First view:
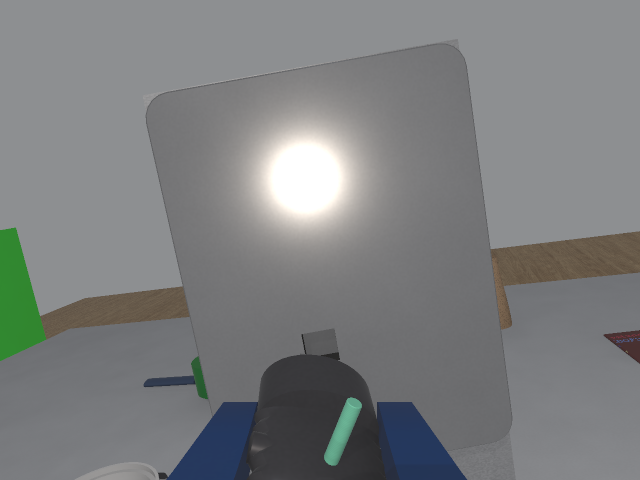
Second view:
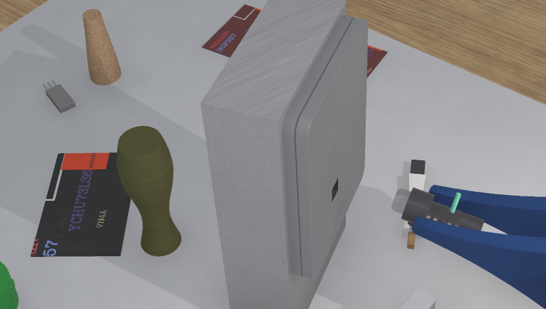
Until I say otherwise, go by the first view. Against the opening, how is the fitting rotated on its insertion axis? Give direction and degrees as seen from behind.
Clockwise 29°

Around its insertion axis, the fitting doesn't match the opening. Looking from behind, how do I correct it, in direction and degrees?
Counter-clockwise by 29°

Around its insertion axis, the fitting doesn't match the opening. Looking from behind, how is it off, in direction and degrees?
Clockwise by 29°

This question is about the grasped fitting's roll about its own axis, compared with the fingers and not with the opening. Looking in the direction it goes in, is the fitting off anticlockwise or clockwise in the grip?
clockwise

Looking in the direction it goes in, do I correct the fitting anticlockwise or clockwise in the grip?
anticlockwise

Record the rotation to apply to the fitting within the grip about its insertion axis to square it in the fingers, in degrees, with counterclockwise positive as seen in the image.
+19°

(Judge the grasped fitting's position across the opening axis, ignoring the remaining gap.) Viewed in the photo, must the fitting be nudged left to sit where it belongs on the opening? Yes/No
No

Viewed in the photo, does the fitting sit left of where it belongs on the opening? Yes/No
Yes

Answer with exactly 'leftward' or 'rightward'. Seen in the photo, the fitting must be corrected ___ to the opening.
rightward

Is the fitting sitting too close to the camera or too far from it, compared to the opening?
Too close

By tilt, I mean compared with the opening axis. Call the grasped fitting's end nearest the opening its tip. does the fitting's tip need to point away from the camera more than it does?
yes

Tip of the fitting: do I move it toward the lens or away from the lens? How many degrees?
Away from the lens, 9°

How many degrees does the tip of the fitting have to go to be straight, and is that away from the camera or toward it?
9°, away from the camera
